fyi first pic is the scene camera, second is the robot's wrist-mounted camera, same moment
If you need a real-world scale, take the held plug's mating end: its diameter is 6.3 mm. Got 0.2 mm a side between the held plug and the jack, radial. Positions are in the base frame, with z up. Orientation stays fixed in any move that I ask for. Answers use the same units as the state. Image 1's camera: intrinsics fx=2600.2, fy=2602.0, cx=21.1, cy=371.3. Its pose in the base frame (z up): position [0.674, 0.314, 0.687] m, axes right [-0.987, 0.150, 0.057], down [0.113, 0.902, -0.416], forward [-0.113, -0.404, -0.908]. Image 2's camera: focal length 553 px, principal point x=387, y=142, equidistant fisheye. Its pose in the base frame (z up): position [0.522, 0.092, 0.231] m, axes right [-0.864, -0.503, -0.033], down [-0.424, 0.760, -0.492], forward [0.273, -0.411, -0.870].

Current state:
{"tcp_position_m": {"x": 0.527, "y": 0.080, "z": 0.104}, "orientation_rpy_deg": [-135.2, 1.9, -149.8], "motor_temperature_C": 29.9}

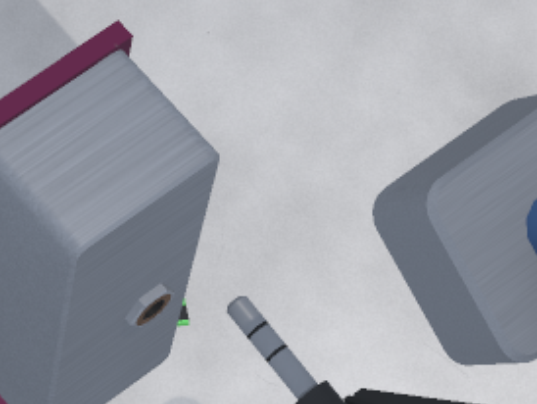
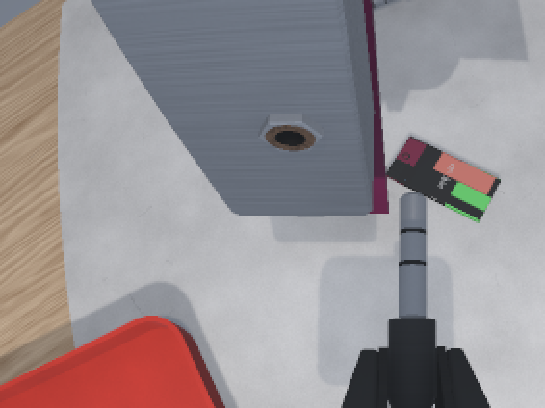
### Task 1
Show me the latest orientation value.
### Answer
[-135.2, 1.9, -149.8]
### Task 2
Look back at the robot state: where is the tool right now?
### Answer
{"x": 0.527, "y": 0.080, "z": 0.104}
